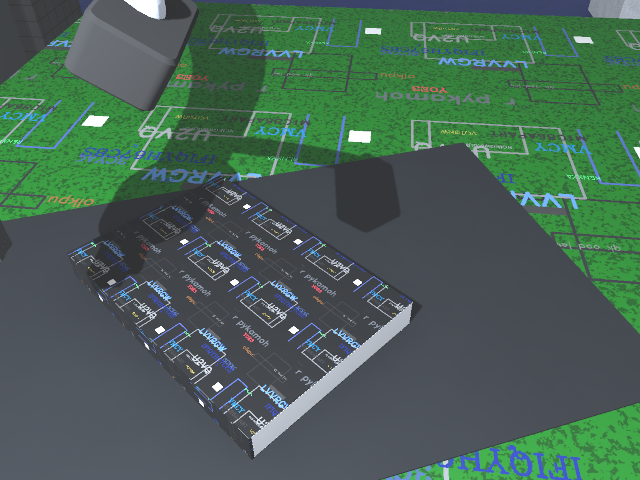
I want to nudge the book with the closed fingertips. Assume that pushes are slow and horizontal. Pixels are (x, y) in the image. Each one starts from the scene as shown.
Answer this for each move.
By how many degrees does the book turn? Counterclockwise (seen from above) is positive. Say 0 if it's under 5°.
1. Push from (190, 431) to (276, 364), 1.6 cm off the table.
21
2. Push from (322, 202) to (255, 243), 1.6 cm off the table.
11
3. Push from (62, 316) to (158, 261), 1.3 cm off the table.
-21
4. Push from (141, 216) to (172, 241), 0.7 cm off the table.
0
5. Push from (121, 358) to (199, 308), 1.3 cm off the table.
0
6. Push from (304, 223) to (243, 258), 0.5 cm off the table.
16
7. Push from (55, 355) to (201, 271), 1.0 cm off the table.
-23
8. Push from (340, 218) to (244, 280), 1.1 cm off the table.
0
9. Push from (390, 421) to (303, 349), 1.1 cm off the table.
0
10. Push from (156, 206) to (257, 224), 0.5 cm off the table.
-26
